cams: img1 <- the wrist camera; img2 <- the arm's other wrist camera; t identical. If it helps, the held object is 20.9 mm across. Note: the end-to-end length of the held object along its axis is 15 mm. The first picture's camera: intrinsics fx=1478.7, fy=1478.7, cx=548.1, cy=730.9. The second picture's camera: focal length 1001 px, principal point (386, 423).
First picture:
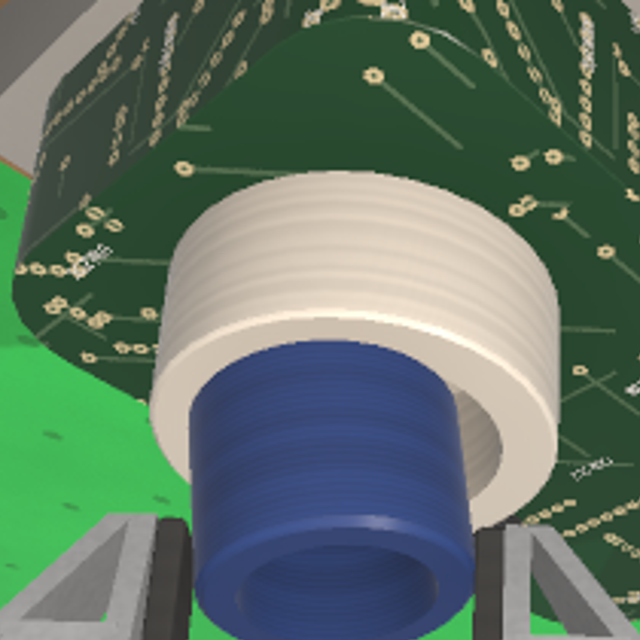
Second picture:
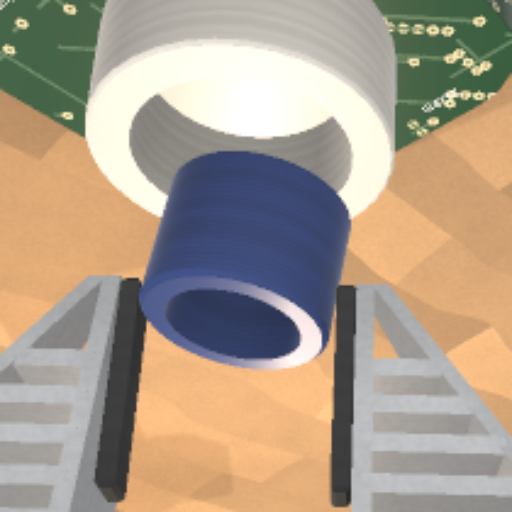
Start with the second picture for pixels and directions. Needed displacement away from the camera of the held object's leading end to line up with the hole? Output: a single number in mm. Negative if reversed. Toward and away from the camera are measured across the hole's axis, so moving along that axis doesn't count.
-6.3

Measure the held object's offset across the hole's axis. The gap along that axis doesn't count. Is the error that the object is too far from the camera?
Yes

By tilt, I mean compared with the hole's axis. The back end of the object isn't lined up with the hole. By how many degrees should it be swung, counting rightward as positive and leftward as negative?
+8°

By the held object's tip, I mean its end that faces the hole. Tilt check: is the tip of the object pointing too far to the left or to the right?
right
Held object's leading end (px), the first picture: (325, 425)
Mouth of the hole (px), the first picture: (356, 446)
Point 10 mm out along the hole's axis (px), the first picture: (348, 550)
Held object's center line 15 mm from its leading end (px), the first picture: (338, 593)
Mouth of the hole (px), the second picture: (242, 156)
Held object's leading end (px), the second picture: (261, 211)
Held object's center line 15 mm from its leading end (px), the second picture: (233, 324)
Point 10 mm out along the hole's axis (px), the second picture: (235, 232)
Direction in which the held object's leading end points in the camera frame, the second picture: [0.15, -0.90, 0.40]
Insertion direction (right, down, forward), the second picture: [0.01, -0.92, 0.40]
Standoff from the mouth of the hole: 2.6 mm
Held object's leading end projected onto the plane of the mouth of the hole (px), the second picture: (262, 192)
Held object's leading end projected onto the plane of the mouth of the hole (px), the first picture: (327, 397)

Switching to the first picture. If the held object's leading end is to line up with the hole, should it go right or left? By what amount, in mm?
Right, 2.6 mm

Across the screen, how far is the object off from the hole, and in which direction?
2.6 mm to the left
